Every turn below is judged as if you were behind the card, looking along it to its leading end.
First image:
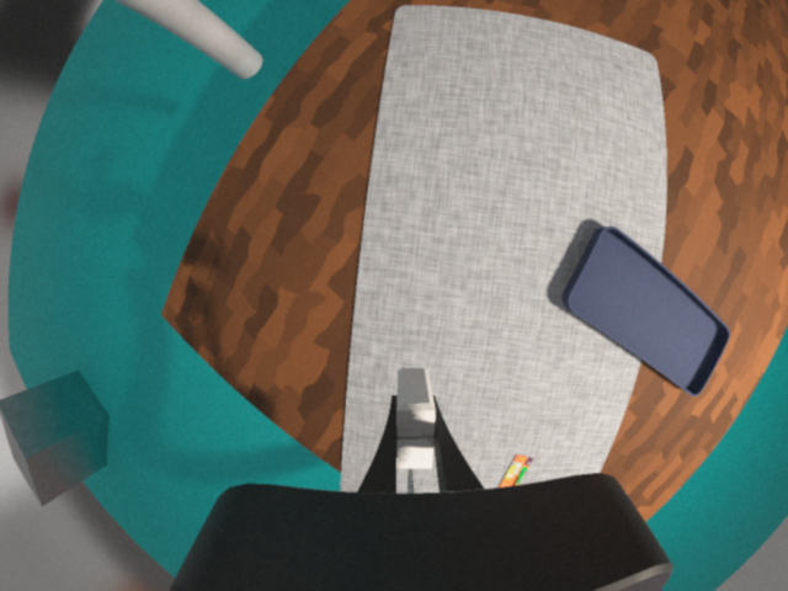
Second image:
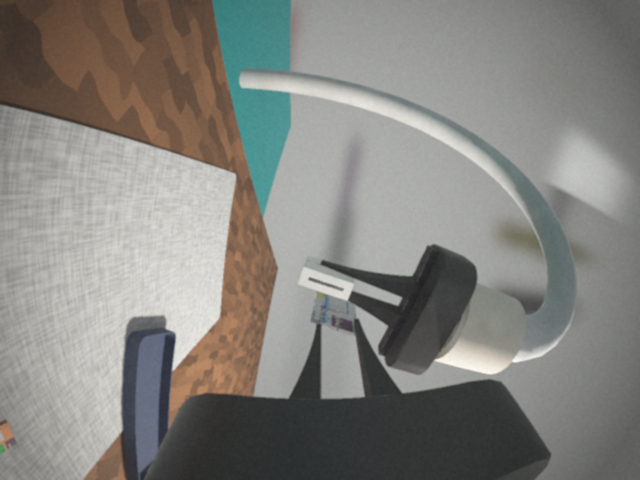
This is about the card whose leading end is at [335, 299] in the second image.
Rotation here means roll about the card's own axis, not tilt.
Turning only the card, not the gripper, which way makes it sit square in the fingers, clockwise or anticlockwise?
anticlockwise

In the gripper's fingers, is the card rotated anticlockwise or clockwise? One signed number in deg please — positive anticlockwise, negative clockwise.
-22
